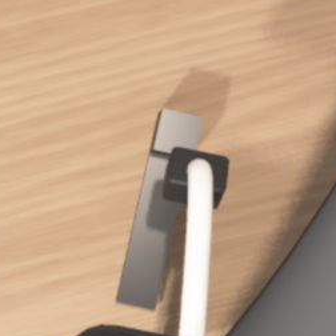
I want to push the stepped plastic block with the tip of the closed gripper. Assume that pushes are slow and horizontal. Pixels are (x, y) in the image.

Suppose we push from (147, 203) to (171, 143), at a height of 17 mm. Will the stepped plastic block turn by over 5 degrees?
No.
